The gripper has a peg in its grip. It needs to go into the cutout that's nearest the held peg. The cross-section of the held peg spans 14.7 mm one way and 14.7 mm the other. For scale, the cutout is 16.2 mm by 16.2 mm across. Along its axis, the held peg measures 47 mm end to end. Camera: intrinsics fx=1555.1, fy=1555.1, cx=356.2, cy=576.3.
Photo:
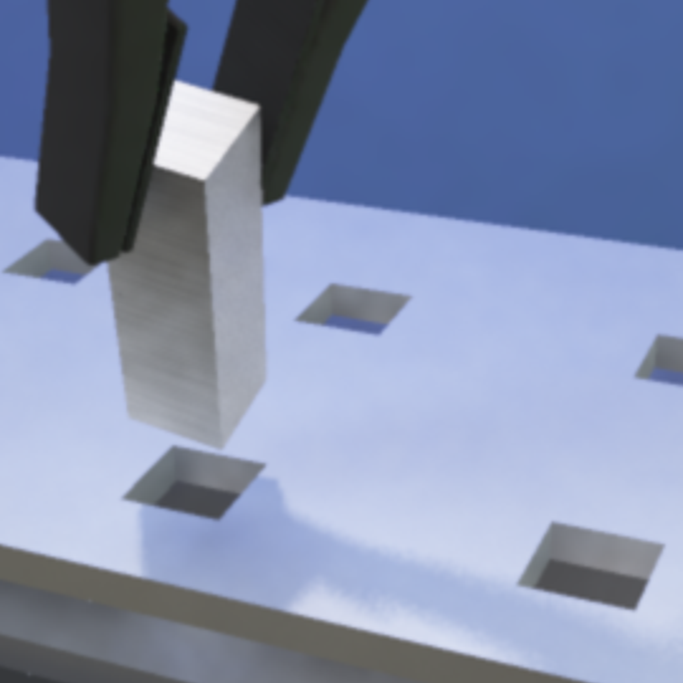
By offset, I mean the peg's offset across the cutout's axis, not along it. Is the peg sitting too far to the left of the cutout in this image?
No
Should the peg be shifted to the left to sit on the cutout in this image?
Yes
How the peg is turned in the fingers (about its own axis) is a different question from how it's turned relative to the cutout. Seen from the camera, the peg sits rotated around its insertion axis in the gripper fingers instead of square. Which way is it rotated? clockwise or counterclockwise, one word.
counterclockwise
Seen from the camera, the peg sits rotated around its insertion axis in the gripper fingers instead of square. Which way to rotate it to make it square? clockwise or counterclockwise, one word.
clockwise
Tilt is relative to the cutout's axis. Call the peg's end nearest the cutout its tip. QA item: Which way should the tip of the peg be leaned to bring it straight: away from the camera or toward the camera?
The tip should be leaned 18° toward the camera.
